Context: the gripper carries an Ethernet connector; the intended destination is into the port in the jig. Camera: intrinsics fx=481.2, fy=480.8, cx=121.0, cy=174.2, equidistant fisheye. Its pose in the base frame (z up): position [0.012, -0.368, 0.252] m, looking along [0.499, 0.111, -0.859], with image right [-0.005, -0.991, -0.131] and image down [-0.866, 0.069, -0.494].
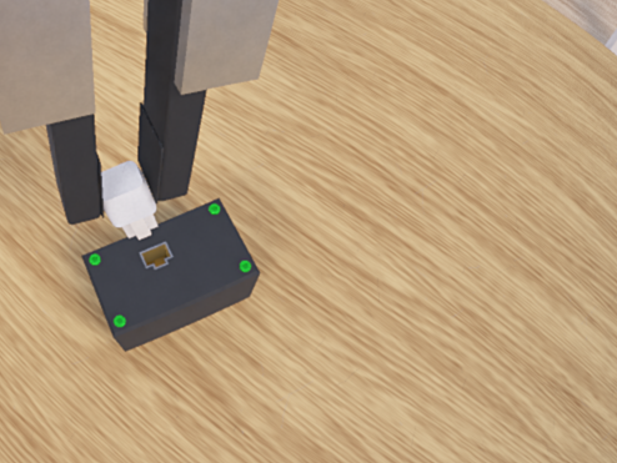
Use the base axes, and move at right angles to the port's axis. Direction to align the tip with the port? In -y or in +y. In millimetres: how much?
-y, 3.1 mm
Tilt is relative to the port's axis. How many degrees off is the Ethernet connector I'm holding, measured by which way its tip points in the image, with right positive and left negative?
6.5°
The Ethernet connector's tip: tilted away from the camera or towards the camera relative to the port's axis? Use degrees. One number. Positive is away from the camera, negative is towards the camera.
-2.6
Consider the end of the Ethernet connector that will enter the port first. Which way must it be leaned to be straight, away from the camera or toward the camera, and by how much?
Away from the camera, 2.6°
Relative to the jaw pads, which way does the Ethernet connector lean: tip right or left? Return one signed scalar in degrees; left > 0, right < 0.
-15.2
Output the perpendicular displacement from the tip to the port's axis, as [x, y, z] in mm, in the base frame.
[3.9, -3.1, 0.0]
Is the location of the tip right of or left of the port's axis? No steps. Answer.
Left
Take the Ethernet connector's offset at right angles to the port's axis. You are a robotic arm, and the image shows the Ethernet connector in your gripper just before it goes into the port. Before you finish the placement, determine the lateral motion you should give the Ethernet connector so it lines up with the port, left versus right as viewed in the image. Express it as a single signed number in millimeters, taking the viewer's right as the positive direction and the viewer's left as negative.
+3.7 mm
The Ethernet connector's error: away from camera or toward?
Toward the camera.
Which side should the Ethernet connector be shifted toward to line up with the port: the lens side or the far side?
the far side
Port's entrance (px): (156, 254)
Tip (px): (140, 225)
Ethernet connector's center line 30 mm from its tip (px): (120, 186)
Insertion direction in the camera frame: [0.13, 0.49, 0.86]
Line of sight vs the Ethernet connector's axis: 27.9°
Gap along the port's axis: 43.6 mm
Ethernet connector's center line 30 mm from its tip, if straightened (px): (131, 187)
